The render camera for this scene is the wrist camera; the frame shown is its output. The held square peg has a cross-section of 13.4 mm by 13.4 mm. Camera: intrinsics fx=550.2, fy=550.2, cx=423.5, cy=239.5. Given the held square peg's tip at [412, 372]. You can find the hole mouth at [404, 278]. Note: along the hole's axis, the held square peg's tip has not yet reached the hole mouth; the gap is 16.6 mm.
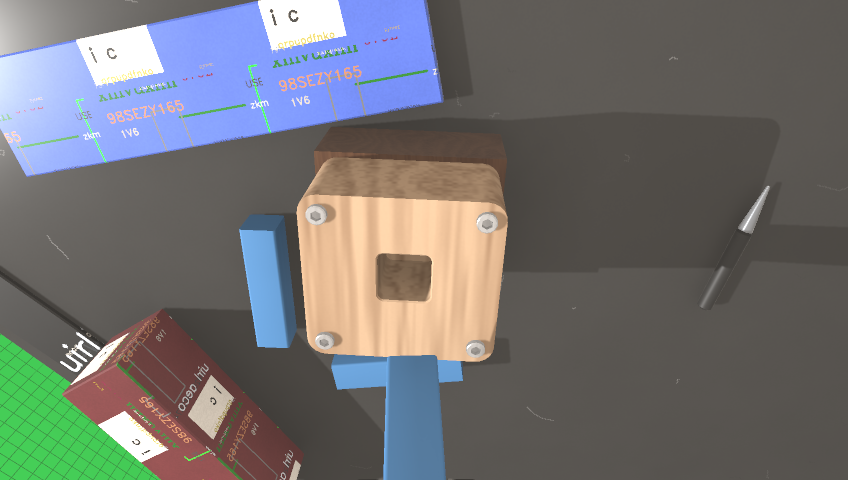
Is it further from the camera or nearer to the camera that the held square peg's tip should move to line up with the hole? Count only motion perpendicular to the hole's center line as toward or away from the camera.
Nearer

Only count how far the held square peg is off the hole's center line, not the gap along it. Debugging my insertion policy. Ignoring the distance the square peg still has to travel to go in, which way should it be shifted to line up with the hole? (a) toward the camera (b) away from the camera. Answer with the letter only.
a

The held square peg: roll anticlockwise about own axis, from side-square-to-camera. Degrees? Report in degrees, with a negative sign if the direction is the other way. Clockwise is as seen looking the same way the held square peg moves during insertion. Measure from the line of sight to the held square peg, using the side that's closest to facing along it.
0

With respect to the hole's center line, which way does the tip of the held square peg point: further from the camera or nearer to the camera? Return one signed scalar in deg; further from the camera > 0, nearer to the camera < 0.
-6

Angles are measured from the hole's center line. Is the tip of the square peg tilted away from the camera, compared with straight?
No

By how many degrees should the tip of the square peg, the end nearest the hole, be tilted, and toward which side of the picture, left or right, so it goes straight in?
5° to the right

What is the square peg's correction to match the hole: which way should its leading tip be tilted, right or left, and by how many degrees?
Right, 5 degrees

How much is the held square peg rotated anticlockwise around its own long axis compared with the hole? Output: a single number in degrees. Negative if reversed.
2

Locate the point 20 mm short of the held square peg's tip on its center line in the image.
[413, 435]

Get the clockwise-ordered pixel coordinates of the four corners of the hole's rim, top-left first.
[376, 253], [432, 256], [430, 302], [377, 300]

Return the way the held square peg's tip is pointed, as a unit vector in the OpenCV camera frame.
[-0.03, -0.56, 0.83]

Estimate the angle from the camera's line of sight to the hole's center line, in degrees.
32

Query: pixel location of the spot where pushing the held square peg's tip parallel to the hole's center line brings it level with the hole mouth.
[416, 335]
